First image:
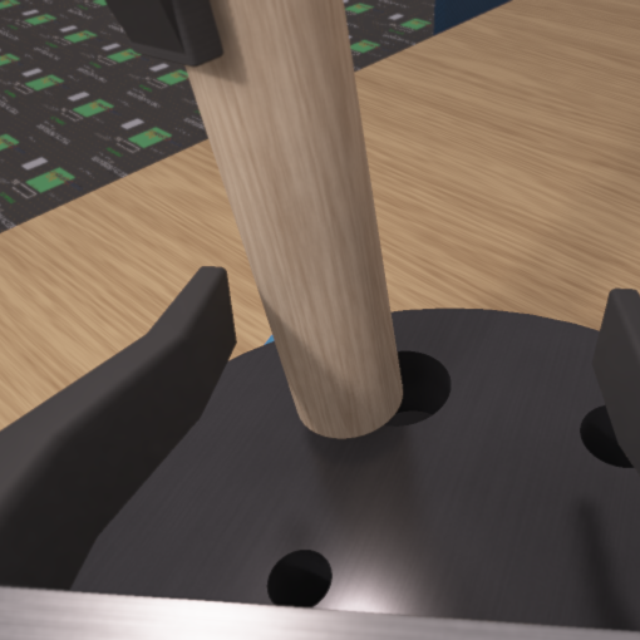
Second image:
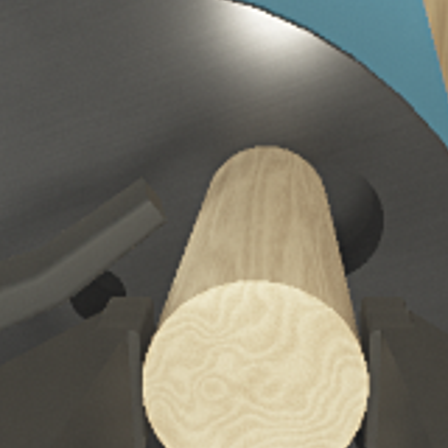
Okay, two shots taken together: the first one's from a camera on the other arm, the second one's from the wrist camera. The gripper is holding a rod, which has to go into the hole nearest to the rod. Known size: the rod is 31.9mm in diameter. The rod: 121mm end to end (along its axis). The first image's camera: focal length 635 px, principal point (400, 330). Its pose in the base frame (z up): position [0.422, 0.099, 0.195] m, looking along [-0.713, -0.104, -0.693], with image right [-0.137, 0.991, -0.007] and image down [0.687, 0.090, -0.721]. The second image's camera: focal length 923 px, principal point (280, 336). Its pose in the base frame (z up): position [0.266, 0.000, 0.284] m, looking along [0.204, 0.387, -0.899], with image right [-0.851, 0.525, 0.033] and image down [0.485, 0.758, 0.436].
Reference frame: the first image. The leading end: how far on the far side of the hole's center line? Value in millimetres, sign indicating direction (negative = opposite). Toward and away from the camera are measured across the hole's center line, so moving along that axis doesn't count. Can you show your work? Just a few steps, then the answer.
The first image: leading end at (349, 395), hole at (400, 386)
The second image: leading end at (266, 207), hole at (324, 223)
Let g be the gap along the axis, d the offset away from the first image's camera, and s the offset to the right in the first image
s ≈ -15.7 mm
In the first image it looks -0.5 mm out along the axis: 0.69 g + 0.72 d + 0.04 s = -0.5
In the second image it looks -7.1 mm out along the axis: 0.23 g - 0.59 d + 0.77 s = -7.1
Solving: g = 6.4 mm, d = -6.0 mm
Final answer: -6.0

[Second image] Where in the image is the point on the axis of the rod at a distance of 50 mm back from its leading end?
(263, 257)

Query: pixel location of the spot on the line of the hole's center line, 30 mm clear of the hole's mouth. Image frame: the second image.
(330, 251)

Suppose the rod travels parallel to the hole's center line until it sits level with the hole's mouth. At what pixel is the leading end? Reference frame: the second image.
(267, 202)

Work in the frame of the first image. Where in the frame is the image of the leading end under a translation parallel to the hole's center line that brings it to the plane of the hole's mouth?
(352, 410)
